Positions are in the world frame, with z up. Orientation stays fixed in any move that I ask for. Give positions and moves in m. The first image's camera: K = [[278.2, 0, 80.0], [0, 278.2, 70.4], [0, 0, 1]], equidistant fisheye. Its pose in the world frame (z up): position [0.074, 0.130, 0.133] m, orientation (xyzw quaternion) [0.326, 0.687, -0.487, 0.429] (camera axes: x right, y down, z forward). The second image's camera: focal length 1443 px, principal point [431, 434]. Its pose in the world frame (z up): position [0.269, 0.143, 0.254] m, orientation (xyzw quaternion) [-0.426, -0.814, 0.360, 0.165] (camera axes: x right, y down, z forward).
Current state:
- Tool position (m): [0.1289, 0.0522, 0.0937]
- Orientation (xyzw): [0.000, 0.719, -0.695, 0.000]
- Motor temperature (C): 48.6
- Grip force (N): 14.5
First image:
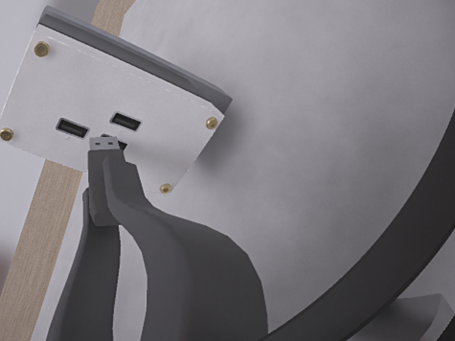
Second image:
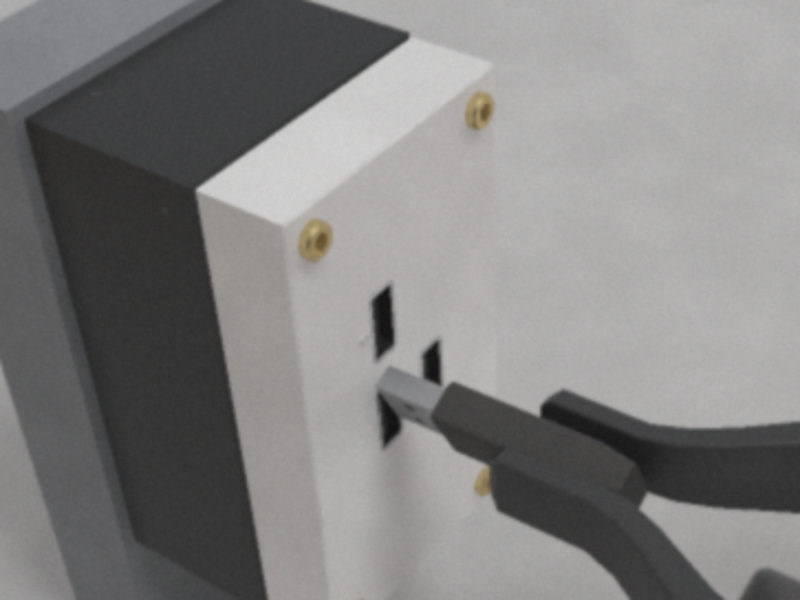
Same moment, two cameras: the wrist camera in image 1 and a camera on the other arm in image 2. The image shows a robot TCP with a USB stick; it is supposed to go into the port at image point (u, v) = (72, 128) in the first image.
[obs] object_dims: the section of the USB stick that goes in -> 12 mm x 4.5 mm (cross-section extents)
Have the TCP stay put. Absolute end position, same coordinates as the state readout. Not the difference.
[0.1289, 0.0522, 0.0937]
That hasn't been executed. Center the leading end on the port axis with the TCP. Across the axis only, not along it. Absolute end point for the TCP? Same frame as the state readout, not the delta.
[0.1291, 0.0522, 0.1081]
